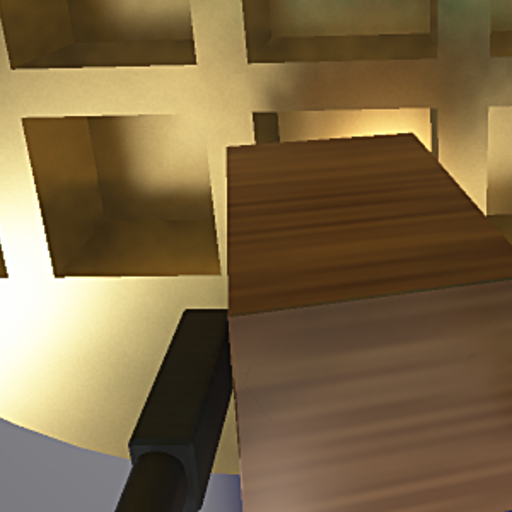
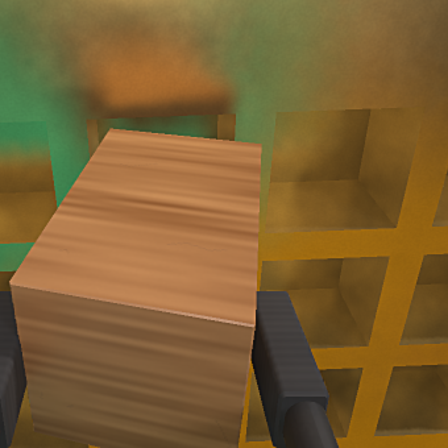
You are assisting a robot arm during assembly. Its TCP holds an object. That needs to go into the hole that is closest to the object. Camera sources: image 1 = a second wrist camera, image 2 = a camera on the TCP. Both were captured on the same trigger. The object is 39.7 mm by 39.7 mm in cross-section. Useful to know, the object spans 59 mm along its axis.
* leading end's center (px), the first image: (324, 223)
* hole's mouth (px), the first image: (348, 195)
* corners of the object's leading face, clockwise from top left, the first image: (226, 146), (412, 131), (409, 291), (238, 313)
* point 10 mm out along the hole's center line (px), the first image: (345, 214)
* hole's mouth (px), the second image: (162, 180)
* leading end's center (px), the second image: (181, 198)
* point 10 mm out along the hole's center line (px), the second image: (164, 199)
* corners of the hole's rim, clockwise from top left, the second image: (86, 119), (236, 113), (229, 234), (97, 239)
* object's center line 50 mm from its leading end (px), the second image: (139, 345)
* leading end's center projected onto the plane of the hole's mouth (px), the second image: (177, 176)
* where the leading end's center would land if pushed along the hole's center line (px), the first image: (329, 200)
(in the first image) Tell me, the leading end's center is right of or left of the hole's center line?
left
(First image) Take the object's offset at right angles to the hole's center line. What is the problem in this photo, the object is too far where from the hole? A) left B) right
A
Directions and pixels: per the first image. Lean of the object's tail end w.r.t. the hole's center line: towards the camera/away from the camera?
towards
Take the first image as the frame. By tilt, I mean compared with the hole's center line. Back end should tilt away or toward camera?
away
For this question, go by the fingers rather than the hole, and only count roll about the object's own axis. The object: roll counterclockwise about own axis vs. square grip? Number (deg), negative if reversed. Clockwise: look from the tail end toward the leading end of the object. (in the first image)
0
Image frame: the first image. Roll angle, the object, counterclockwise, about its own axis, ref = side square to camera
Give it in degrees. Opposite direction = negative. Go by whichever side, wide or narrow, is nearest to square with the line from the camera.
-15
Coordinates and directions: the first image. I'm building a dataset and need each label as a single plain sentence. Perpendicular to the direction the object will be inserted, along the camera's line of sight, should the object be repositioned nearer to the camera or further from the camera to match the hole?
It should be repositioned nearer to the camera.
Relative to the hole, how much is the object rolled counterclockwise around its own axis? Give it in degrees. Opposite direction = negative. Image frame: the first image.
-2
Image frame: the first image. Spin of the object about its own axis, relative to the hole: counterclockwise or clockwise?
clockwise
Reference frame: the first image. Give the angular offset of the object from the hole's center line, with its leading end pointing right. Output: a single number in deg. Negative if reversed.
-14
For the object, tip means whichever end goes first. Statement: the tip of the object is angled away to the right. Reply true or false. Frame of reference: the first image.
false
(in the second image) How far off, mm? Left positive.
-4.7 mm
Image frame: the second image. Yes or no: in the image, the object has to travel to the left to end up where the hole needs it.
Yes
